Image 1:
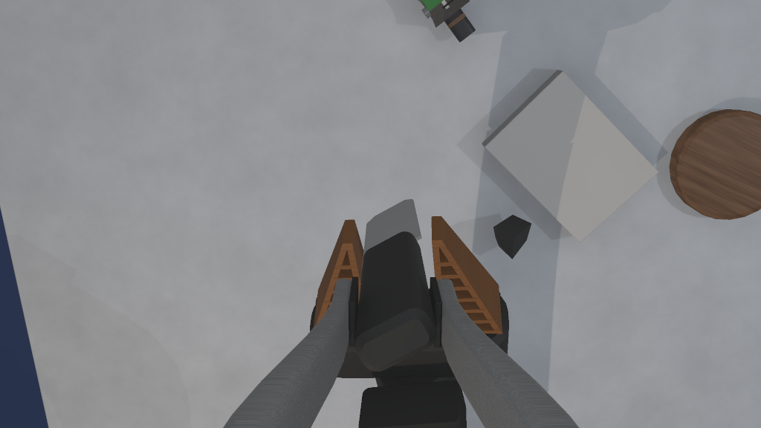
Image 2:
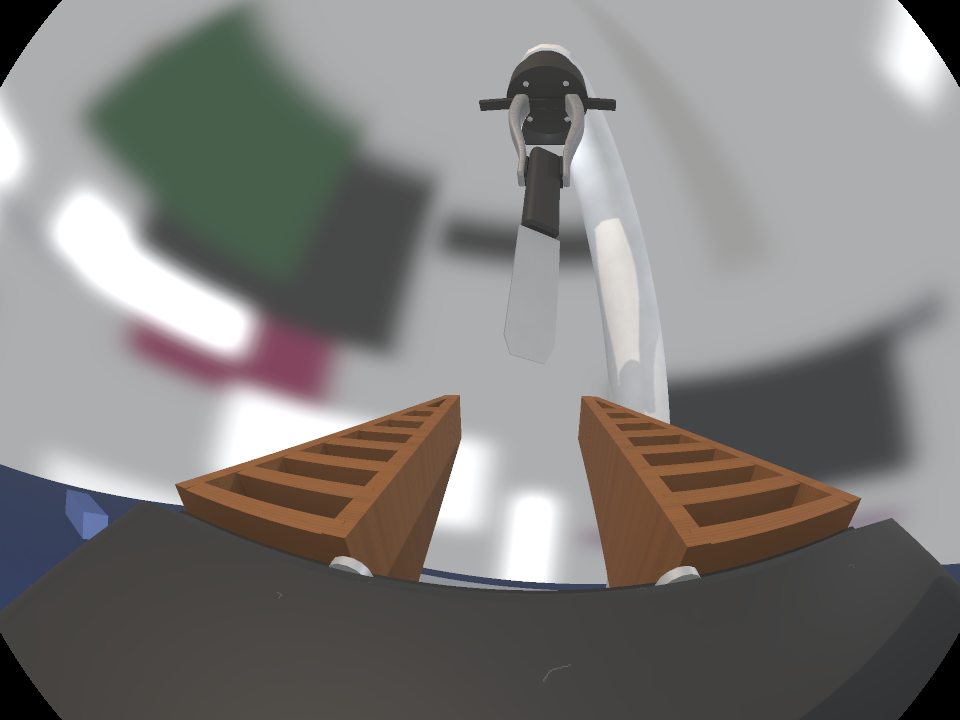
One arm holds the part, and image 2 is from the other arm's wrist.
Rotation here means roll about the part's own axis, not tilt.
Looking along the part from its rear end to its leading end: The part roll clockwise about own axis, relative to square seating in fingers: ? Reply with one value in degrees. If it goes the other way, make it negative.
-29.2

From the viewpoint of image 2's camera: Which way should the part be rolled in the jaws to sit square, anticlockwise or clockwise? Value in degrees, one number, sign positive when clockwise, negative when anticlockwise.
-29.2

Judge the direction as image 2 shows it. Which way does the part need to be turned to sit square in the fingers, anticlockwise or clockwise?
anticlockwise

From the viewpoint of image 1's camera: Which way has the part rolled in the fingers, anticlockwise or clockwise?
anticlockwise
